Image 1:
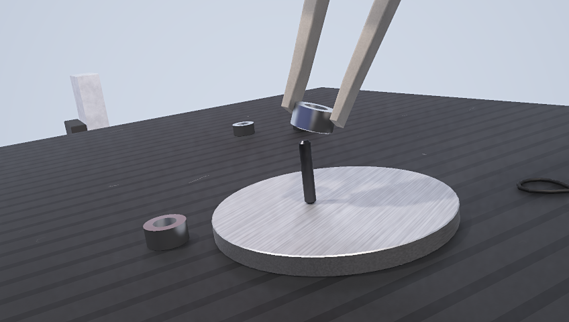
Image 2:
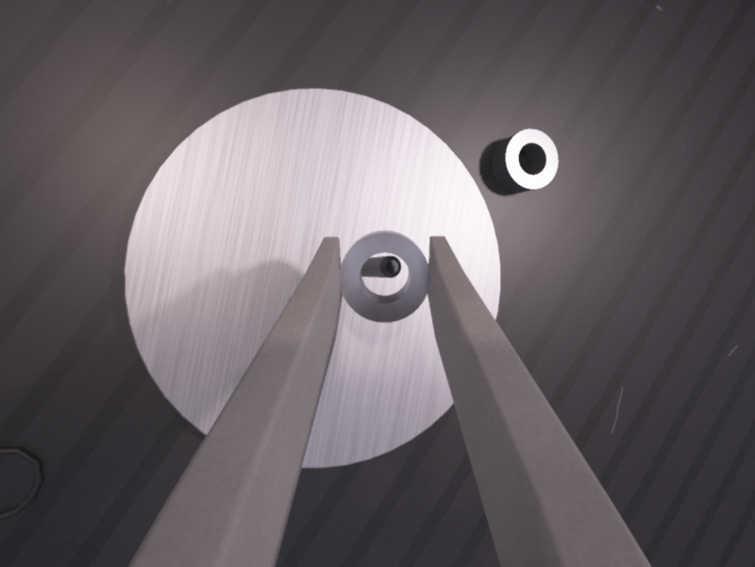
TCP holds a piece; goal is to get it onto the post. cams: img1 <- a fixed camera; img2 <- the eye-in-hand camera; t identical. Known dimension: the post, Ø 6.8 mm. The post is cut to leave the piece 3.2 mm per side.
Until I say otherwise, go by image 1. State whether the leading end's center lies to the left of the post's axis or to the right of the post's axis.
right
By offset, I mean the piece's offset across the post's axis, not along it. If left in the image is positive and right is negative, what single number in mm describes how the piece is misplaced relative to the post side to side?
-4.6 mm
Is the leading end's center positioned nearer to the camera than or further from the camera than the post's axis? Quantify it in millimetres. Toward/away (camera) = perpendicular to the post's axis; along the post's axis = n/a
0.2 mm nearer
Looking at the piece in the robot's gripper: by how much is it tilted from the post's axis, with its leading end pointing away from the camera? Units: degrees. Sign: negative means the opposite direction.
-1
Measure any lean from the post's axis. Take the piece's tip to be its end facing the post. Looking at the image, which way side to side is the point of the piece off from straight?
Left
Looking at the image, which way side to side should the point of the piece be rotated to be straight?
Right
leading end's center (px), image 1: (311, 127)
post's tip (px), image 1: (304, 140)
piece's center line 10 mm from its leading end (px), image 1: (315, 110)
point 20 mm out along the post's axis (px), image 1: (300, 104)
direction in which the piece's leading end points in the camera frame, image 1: [-0.21, 0.94, 0.26]
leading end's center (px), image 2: (384, 272)
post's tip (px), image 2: (392, 266)
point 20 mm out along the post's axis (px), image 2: (415, 266)
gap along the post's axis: 6.6 mm
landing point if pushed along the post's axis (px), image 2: (378, 272)
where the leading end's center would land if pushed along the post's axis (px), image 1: (312, 139)
